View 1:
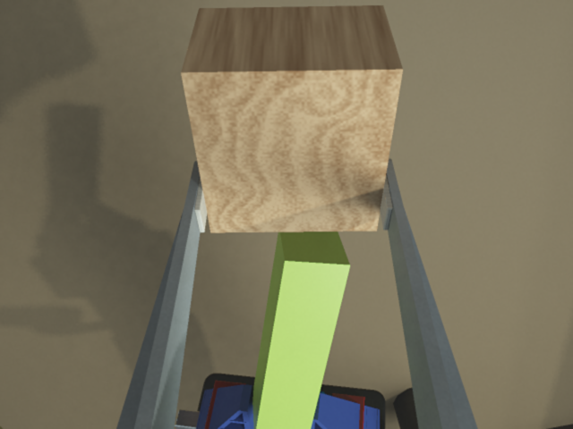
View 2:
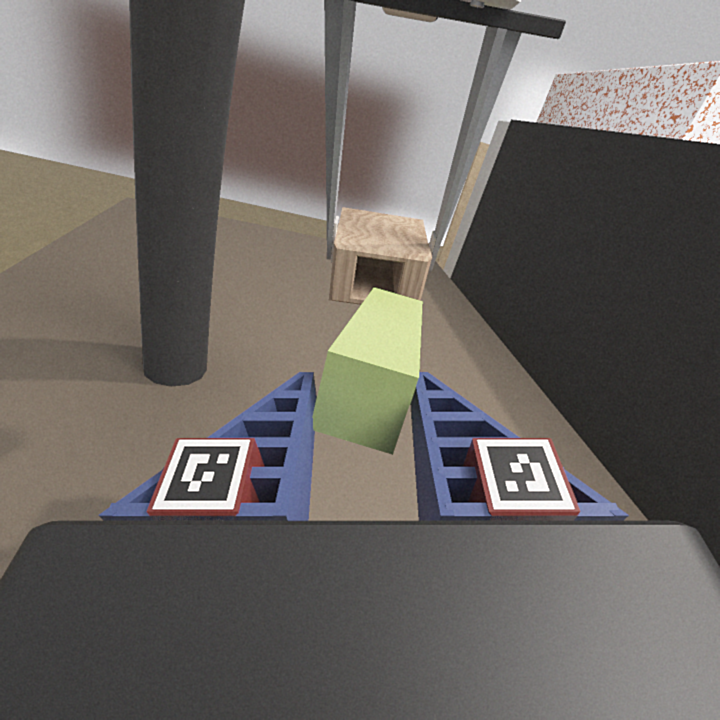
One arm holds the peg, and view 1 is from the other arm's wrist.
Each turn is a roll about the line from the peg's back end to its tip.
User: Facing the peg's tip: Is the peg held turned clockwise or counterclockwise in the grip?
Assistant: counterclockwise
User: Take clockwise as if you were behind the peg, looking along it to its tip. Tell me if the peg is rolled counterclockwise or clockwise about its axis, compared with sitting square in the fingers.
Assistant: clockwise
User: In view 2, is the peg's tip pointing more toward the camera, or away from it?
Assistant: away
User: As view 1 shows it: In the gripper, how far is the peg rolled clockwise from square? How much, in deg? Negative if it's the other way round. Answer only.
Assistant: -14
